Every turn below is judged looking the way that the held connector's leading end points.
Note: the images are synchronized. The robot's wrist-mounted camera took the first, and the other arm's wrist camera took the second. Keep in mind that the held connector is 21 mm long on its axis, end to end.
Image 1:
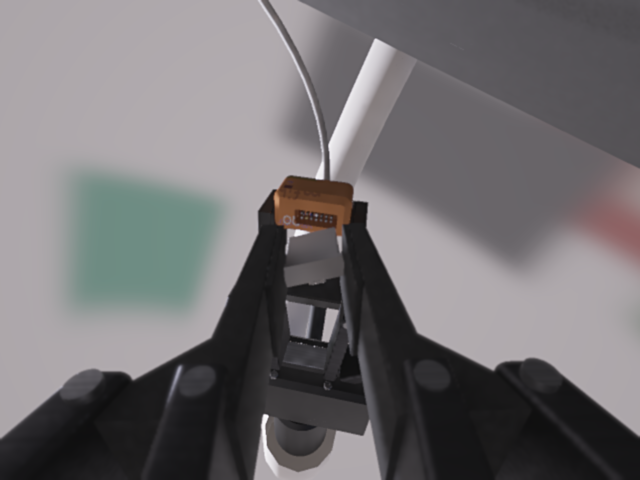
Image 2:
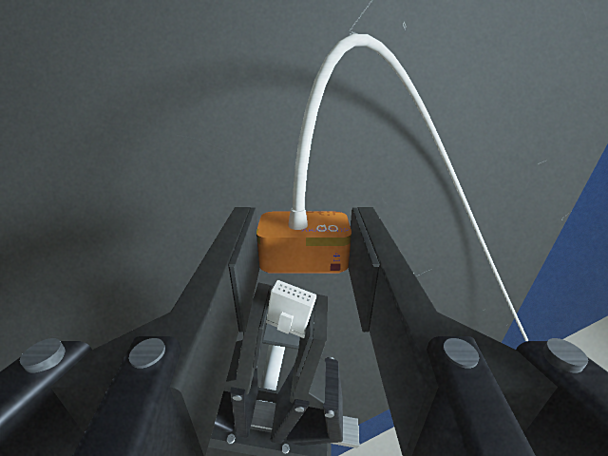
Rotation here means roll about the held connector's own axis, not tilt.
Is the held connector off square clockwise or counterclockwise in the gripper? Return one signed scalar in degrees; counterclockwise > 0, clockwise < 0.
+12.7
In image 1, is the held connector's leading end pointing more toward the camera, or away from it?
away
